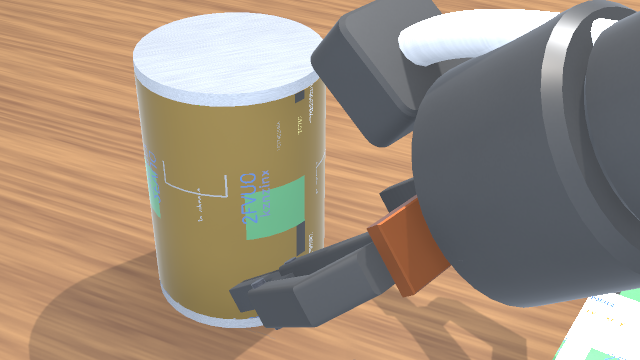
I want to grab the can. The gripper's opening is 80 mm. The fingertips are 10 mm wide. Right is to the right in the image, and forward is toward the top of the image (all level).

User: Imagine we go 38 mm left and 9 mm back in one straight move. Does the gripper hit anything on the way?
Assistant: Yes
